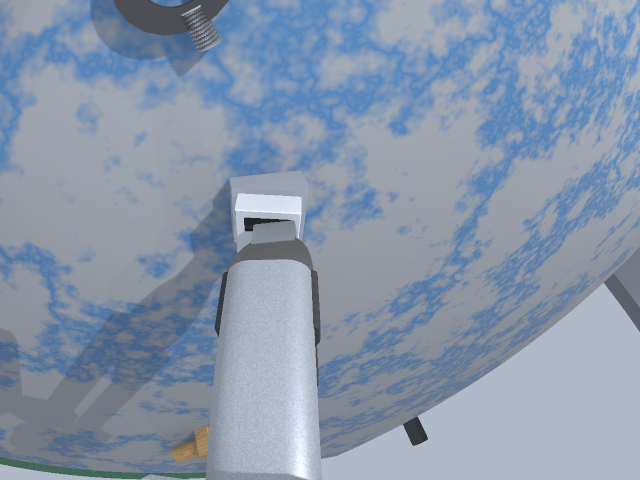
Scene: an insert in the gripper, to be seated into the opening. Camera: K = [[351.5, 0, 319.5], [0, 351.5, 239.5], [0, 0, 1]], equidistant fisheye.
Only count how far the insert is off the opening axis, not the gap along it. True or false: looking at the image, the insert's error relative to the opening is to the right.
True
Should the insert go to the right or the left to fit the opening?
It should go to the left.
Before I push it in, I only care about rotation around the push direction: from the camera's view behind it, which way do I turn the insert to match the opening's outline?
Clockwise
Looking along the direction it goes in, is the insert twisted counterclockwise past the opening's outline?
Yes.
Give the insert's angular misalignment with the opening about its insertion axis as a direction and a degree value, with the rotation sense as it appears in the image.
anticlockwise 12 deg
